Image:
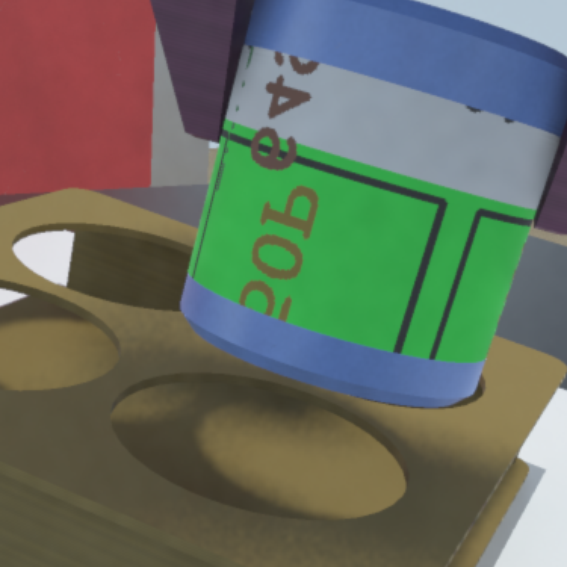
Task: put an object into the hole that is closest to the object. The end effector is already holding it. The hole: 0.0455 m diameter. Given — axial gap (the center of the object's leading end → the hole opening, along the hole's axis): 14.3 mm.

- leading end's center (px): (324, 358)
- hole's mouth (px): (262, 439)
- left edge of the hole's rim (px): (114, 400)
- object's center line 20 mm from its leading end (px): (364, 221)
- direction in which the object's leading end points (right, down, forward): [-0.27, 0.91, 0.33]
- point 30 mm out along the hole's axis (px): (310, 246)
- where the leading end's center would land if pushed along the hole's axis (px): (301, 444)
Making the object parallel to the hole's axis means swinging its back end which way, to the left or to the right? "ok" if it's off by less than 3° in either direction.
ok
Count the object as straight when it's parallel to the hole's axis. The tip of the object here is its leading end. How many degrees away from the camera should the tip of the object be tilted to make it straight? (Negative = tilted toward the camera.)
10°
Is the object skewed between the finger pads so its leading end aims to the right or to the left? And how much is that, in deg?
1° left
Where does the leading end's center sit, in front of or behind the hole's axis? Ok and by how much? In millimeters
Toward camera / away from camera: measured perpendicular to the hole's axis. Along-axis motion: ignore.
2 mm behind
